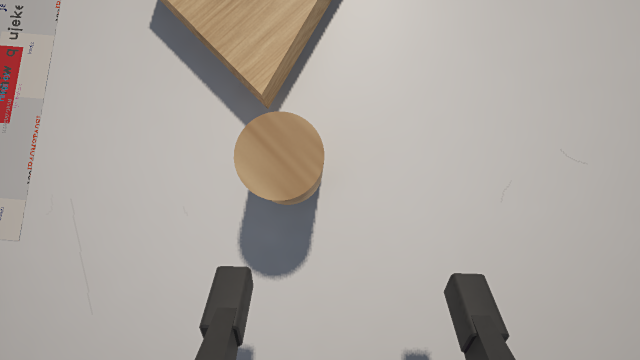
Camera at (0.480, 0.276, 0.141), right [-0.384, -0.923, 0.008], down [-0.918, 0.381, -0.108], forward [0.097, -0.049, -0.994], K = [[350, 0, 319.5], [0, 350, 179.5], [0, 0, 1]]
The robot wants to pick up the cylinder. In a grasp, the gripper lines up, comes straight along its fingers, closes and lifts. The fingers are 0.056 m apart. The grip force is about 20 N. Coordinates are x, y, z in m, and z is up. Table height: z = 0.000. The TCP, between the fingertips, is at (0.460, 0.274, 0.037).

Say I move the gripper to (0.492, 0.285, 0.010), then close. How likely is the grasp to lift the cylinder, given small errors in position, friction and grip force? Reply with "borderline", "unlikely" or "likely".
unlikely

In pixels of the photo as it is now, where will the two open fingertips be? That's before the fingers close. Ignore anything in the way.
(206, 197) and (356, 202)

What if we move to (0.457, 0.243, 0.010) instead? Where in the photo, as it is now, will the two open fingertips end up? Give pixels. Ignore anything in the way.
(347, 239) and (498, 244)
